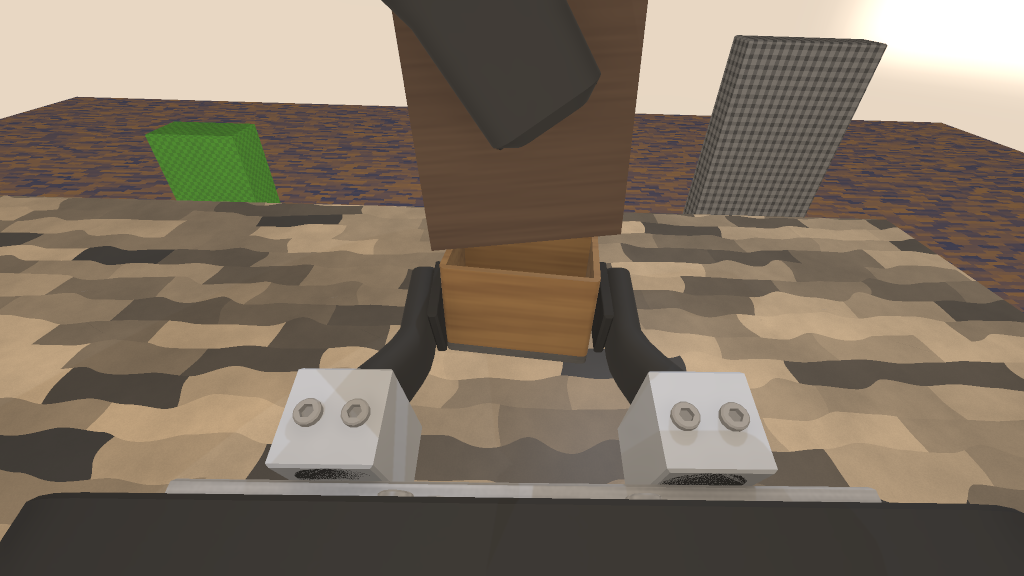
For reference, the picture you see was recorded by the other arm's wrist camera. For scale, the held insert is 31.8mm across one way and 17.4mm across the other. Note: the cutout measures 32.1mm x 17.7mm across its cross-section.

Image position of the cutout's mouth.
[523, 249]

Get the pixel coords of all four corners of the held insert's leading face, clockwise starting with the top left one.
[435, 207], [593, 194], [621, 234], [431, 250]

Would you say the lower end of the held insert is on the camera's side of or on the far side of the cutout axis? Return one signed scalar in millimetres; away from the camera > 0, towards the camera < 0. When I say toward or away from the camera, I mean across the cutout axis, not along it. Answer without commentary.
-14

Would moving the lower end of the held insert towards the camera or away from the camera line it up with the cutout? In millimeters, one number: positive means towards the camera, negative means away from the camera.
-14

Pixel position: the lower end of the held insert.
[521, 219]

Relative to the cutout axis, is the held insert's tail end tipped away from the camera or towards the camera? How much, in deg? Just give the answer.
away, 2.7°

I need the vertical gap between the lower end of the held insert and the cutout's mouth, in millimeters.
15 mm

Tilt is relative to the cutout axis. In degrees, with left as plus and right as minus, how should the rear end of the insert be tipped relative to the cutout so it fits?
-3.6°

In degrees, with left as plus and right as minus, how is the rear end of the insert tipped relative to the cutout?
+3.6°

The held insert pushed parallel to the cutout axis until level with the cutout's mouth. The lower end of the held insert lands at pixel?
[518, 286]

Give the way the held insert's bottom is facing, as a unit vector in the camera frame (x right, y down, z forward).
[0.04, 0.83, 0.55]

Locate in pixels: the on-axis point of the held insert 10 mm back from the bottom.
[519, 166]

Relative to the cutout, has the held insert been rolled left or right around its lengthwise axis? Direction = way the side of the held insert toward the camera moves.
right

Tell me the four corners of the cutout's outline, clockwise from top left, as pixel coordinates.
[463, 225], [591, 235], [594, 278], [445, 264]

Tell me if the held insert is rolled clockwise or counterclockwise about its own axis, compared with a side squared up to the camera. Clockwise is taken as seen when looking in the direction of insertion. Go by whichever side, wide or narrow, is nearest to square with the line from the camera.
counterclockwise
